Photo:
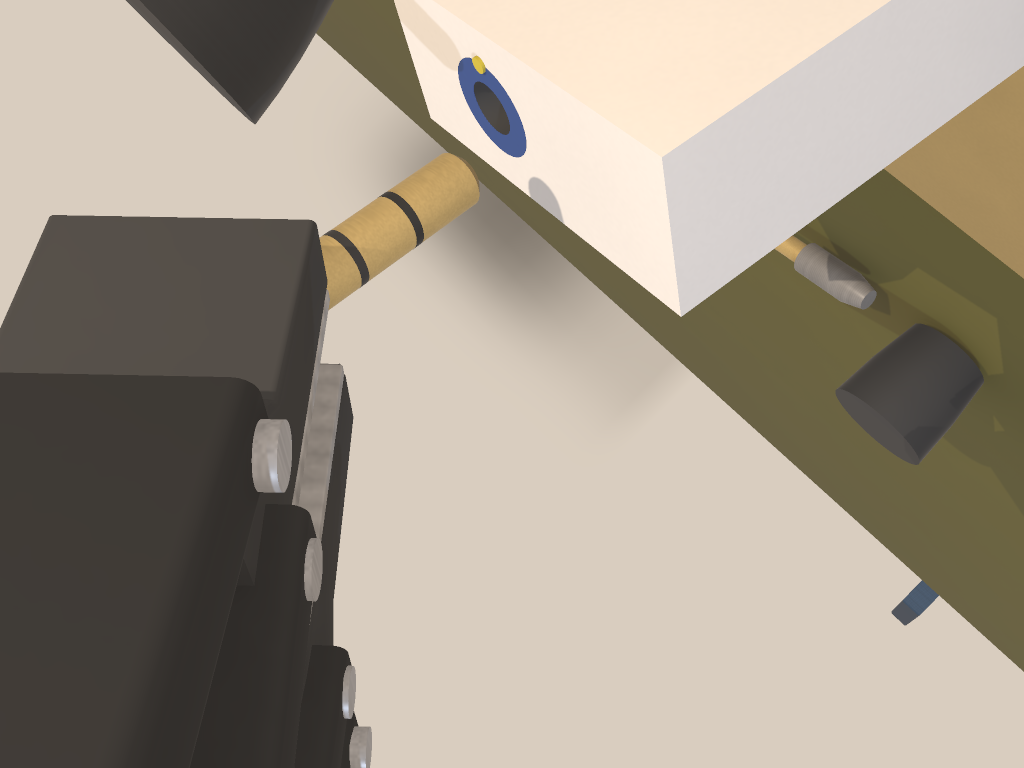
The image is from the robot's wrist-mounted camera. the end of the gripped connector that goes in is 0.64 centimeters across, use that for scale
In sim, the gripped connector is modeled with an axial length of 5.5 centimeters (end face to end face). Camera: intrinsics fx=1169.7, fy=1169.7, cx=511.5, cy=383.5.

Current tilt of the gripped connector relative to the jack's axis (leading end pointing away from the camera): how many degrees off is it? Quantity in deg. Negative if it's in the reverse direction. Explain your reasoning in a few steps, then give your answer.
If it were straight, the gripped connector would be seen about 72° from end-on
It's seen about 60° from end-on
Its back end leans 72 - 60 = 12° nearer to the camera, so its leading end points further from the camera
So: 12
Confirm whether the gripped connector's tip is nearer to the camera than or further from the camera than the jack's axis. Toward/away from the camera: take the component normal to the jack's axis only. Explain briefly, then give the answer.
Leading end at [464, 174], jack at [491, 108]
Gap along the axis ≈ 9.3 mm
Pushed straight in, it lands at [533, 130]
Its miss has a component of 23.5 px nearer to the camera
Scale that way ≈ 3.29 px/mm
Offset = 23.5 / 3.29 = 7.1 mm
So: nearer
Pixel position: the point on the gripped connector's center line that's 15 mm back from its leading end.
[359, 249]
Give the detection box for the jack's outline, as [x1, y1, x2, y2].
[473, 81, 510, 134]
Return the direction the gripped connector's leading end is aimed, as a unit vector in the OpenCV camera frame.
[0.69, -0.58, 0.43]
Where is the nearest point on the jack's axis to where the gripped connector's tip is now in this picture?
[426, 150]
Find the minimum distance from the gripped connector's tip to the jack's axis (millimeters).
8.4 mm
